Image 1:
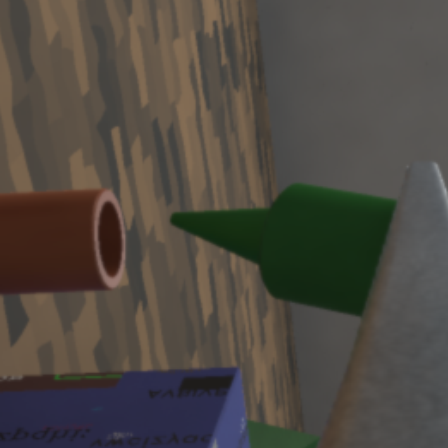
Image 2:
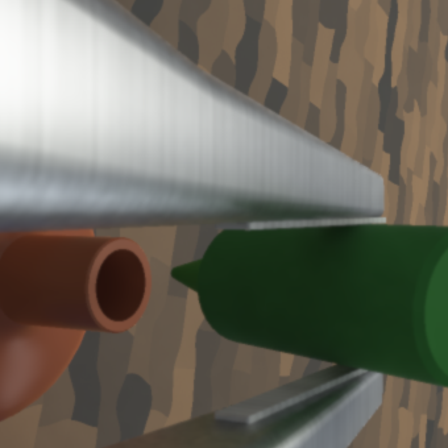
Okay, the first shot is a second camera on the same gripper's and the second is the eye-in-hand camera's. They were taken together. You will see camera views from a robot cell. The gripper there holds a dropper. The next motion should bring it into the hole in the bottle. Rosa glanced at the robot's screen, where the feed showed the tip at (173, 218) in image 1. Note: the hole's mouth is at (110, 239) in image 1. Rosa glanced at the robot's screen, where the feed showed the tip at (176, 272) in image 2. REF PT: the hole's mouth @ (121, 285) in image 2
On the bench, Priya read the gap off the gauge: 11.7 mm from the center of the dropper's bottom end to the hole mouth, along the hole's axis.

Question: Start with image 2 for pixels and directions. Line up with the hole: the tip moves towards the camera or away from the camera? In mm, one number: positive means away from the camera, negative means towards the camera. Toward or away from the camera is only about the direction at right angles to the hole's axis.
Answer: -1

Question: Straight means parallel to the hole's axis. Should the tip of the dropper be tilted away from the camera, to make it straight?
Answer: No

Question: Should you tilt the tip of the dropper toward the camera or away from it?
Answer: toward

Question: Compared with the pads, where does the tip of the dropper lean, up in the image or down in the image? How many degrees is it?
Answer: 0.2° down
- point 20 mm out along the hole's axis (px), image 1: (221, 234)
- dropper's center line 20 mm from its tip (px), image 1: (272, 238)
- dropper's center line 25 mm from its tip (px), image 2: (255, 282)
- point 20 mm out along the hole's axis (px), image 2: (208, 290)
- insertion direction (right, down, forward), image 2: [-0.91, -0.02, 0.42]
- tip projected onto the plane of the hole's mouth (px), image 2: (127, 270)
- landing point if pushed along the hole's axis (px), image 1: (109, 221)

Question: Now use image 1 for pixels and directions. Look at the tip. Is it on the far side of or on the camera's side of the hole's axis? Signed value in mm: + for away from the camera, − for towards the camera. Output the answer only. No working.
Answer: 0
